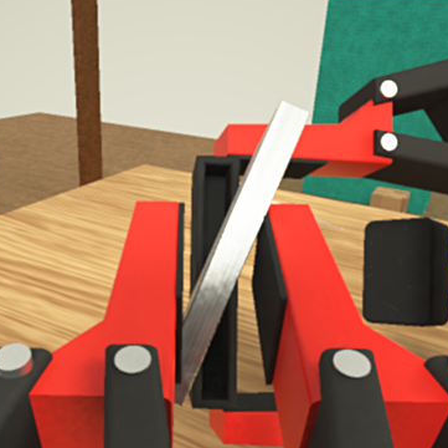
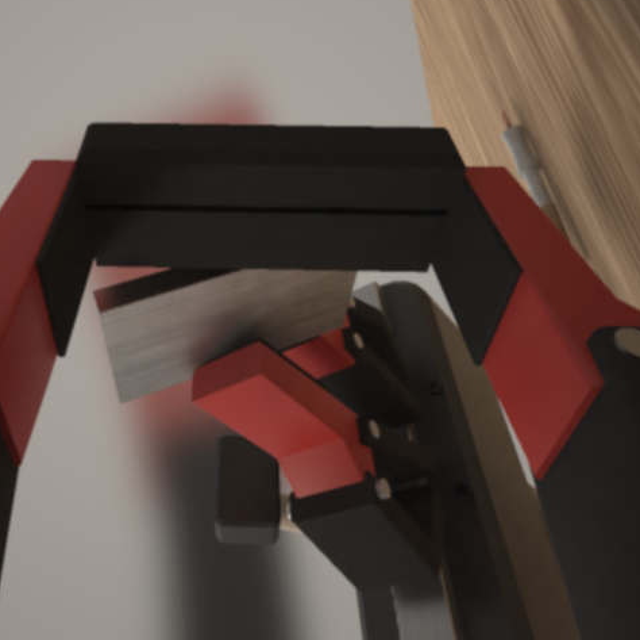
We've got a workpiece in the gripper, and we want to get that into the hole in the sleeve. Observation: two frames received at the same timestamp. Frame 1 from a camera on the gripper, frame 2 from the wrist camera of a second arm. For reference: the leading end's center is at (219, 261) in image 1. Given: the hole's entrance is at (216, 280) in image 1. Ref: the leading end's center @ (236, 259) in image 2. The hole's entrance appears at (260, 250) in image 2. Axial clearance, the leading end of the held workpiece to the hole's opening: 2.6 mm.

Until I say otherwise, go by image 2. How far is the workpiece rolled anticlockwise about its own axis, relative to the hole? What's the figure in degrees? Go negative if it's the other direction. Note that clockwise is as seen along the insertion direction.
-23
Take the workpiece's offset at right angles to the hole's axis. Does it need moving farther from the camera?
Yes.
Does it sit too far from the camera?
No.
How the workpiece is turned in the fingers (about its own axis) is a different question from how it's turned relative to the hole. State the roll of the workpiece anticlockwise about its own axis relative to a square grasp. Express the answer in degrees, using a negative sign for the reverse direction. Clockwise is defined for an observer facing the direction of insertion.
-23
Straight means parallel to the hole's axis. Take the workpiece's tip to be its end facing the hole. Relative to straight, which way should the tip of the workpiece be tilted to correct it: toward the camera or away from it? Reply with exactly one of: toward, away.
away
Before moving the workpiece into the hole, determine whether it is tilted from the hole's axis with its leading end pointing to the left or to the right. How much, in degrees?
0 degrees
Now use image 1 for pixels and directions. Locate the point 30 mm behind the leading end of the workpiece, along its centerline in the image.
(229, 253)
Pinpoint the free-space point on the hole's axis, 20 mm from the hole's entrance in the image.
(225, 279)
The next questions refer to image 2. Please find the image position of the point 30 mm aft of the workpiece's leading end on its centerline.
(233, 340)
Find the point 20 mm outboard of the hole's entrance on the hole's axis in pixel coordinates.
(255, 311)
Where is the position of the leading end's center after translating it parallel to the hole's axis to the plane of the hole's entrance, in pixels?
(236, 251)
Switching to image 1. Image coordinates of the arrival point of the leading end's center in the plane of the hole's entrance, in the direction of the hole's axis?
(218, 262)
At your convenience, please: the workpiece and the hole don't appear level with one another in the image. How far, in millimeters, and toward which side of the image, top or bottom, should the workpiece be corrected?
Toward the bottom, 4.8 mm
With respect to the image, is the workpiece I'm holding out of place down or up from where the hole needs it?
up
